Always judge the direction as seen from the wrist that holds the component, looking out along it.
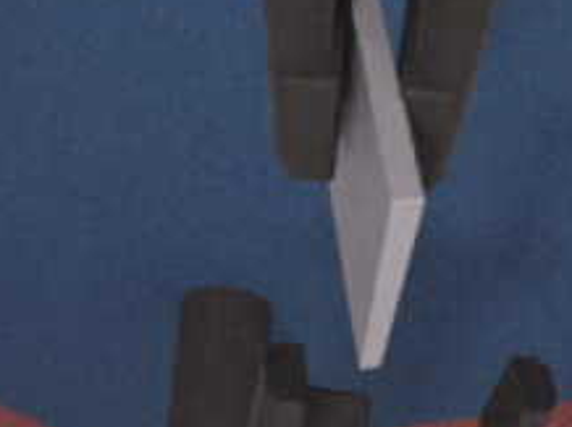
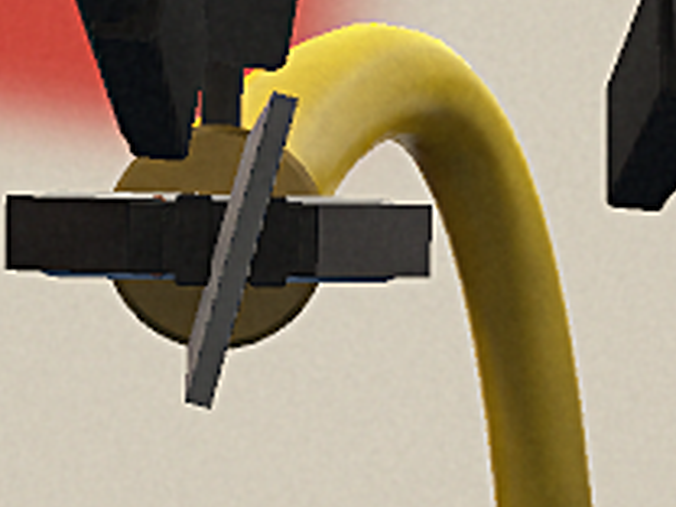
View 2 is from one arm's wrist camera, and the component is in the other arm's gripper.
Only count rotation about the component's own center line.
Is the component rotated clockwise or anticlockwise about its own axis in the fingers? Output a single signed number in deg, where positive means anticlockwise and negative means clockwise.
+15
